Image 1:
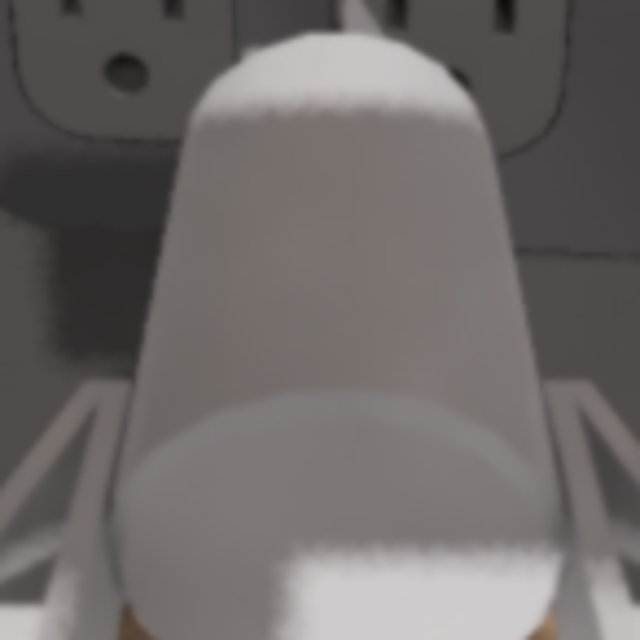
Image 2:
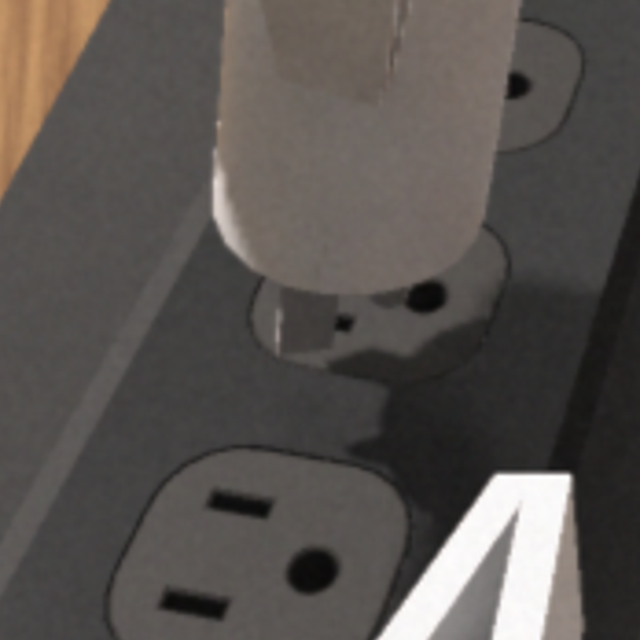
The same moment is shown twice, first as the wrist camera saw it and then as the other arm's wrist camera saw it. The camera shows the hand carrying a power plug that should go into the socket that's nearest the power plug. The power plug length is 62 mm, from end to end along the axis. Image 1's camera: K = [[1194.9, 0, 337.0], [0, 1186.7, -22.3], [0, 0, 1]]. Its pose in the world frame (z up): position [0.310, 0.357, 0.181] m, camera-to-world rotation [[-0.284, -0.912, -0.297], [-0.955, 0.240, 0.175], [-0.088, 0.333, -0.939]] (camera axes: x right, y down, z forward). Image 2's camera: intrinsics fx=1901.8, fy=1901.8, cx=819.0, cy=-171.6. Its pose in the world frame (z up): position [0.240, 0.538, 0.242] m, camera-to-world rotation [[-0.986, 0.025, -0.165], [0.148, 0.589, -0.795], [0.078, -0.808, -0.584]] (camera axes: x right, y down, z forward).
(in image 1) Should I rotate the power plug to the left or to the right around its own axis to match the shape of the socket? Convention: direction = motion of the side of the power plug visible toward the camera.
Right
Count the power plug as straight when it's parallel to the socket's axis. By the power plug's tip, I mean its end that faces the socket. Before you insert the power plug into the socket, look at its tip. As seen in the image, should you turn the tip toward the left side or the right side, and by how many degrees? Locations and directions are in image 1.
The right side, 6 degrees
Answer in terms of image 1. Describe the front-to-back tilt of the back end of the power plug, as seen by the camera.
Leaning away from the camera
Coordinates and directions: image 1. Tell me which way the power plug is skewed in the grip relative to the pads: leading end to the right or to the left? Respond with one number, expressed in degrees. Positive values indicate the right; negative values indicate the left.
0
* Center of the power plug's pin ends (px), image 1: (337, 76)
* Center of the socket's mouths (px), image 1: (448, 45)
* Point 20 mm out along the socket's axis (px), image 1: (448, 119)
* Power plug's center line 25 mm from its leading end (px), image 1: (337, 216)
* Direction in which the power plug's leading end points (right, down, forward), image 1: [0.00, -0.45, 0.89]
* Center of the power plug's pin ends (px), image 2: (338, 303)
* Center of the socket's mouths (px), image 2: (381, 287)
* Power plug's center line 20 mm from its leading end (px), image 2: (353, 179)
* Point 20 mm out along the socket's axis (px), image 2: (372, 178)
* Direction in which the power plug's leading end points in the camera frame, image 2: [-0.21, 0.83, 0.52]
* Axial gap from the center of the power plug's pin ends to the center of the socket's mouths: 11.3 mm
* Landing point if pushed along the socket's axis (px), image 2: (345, 363)
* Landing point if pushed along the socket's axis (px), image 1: (345, 38)
